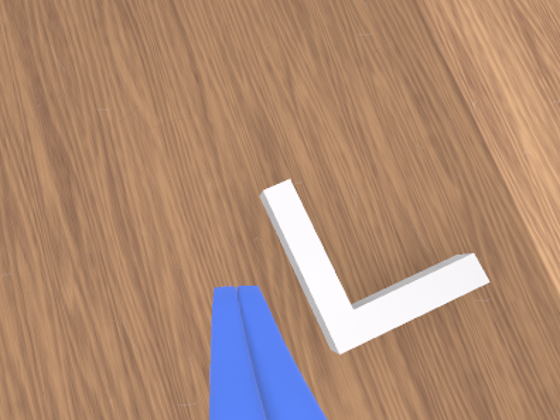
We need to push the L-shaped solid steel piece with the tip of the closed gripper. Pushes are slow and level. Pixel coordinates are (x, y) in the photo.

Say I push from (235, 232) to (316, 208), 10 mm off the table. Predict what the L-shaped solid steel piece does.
It slides, and turns clockwise by about 25° (seen from above).
